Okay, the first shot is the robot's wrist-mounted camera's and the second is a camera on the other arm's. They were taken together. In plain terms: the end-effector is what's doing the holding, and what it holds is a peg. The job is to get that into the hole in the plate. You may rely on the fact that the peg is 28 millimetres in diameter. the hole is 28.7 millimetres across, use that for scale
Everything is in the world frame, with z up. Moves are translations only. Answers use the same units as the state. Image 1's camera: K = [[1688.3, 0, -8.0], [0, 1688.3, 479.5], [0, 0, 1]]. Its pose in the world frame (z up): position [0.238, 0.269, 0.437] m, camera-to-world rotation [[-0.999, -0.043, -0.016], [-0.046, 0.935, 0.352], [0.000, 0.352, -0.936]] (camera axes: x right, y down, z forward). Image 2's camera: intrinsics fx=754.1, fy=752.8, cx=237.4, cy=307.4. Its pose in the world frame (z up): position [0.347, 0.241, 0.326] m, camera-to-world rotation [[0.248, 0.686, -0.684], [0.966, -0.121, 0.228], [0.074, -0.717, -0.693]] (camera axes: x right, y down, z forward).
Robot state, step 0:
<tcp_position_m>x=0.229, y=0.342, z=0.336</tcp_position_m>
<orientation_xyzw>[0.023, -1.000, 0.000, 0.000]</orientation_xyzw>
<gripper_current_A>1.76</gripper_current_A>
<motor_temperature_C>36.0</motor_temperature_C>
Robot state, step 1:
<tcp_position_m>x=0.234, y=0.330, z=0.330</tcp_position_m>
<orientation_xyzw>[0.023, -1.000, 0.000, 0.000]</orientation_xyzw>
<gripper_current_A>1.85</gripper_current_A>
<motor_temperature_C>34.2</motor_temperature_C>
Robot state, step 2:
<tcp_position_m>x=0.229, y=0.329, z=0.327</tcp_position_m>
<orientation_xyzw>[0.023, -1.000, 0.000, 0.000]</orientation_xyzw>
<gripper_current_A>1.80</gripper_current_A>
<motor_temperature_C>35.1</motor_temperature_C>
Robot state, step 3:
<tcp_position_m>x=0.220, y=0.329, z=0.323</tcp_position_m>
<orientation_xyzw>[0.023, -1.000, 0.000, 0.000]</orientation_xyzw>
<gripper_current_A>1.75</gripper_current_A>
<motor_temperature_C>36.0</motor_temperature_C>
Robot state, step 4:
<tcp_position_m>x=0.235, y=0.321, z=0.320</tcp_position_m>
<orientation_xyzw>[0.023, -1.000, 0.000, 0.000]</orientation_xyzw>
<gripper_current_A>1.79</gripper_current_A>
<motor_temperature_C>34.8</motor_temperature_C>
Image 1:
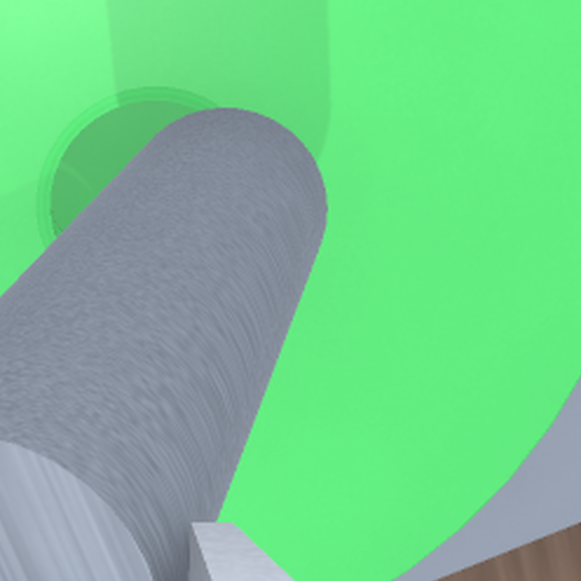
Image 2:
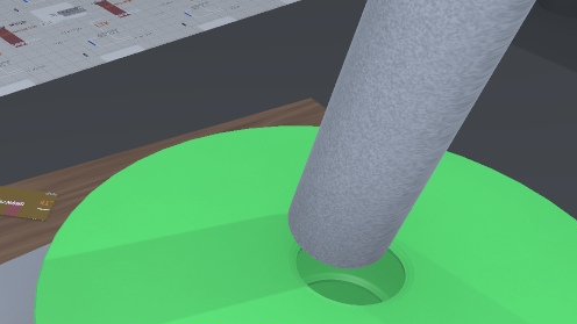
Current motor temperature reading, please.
34.8 C

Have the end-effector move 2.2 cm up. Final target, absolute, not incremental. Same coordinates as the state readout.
x=0.235, y=0.321, z=0.342

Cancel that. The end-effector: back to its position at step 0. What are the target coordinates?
x=0.229, y=0.342, z=0.336

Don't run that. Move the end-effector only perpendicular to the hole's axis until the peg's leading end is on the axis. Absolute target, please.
x=0.244, y=0.322, z=0.320
